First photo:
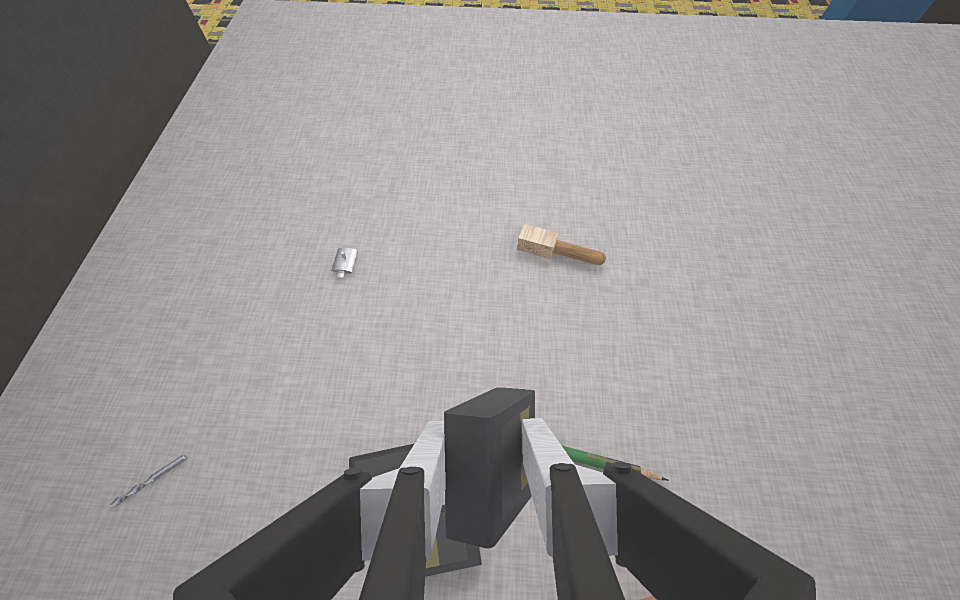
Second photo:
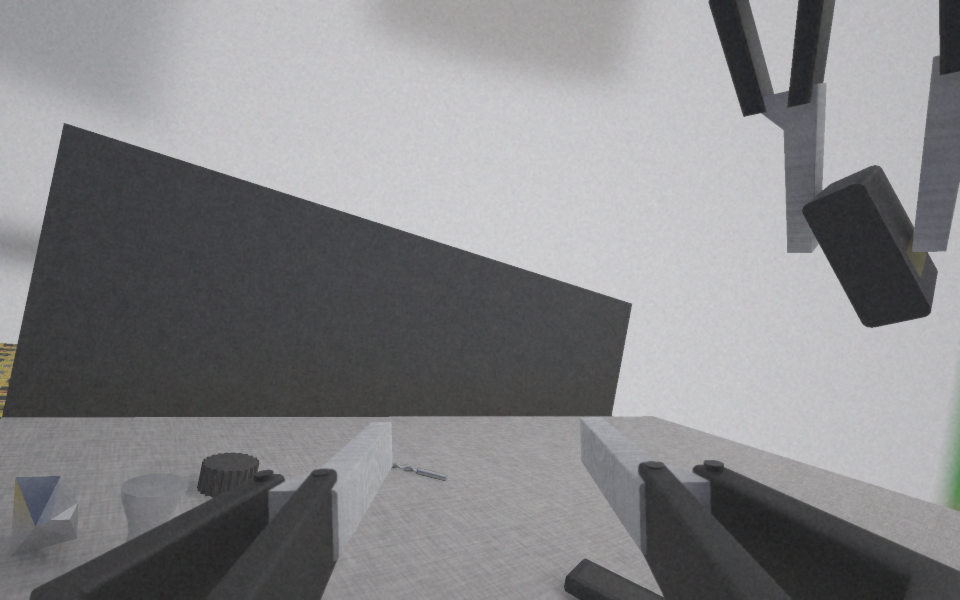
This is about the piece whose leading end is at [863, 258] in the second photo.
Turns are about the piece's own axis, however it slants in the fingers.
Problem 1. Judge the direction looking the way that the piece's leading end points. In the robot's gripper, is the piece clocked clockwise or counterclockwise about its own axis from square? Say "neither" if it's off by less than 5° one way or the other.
Clockwise

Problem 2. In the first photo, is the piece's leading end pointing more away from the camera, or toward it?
Away
